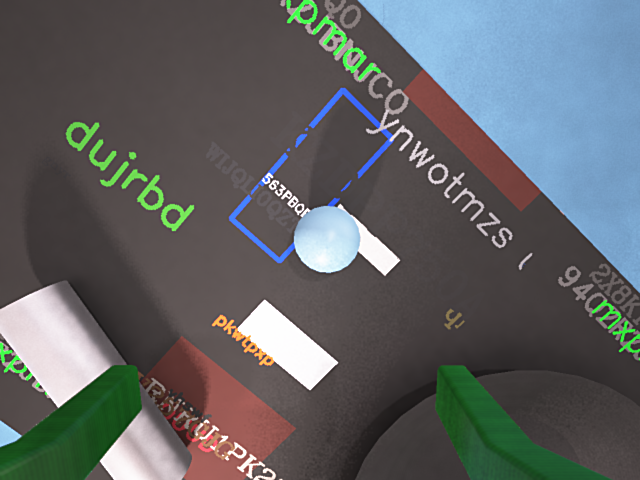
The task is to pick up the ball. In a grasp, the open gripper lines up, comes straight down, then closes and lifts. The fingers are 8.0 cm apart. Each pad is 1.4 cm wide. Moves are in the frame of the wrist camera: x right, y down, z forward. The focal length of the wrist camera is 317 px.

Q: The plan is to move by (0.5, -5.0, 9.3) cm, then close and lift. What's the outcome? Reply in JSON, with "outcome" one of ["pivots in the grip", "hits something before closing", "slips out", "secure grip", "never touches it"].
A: {"outcome": "secure grip"}

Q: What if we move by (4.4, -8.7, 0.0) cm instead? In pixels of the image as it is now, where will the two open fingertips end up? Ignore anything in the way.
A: (303, 68) and (601, 65)

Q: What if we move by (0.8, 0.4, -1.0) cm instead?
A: (150, 425) and (485, 426)
